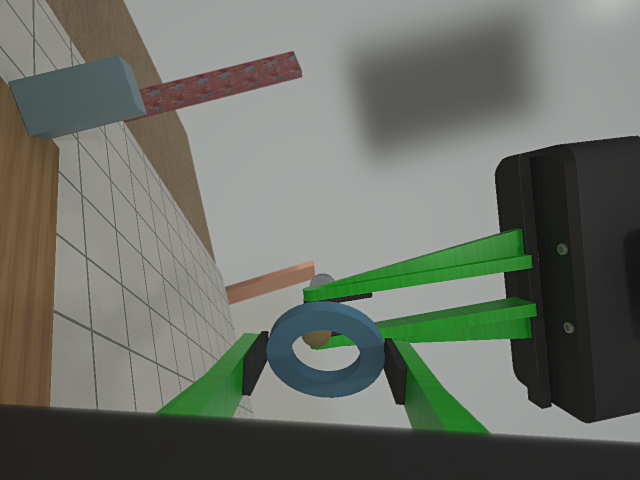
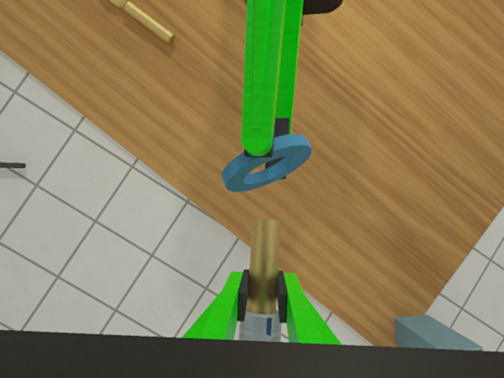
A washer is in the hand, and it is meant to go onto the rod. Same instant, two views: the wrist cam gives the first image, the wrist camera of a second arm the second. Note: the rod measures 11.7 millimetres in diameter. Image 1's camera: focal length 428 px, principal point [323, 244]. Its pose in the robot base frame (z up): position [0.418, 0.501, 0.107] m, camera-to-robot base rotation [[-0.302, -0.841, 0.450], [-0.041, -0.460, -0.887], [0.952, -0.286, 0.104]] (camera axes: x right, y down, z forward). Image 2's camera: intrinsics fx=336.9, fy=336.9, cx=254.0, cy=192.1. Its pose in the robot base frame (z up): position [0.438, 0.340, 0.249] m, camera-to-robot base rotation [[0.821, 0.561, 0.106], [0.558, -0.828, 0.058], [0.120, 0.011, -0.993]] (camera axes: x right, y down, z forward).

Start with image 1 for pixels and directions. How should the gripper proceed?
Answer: Tilt the washer's back end 3 degrees right and 27 degrees up in the image, pivoting on its leading end. Shift the washer 4 mm left. Then guide it straight on.
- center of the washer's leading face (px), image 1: [326, 346]
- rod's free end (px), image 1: [316, 332]
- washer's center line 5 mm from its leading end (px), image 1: [325, 357]
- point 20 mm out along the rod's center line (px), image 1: [313, 347]
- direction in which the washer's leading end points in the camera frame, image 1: [0.08, -0.51, 0.86]
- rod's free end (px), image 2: [266, 220]
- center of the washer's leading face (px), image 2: [269, 170]
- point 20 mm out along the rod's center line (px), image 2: [269, 172]
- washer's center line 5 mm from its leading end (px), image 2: [264, 160]
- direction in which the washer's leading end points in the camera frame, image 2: [0.39, 0.89, -0.25]
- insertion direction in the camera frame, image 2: [-0.06, 0.99, -0.14]
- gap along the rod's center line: 20 mm
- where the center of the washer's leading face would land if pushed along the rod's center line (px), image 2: [266, 219]
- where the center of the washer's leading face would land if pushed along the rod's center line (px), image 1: [326, 331]
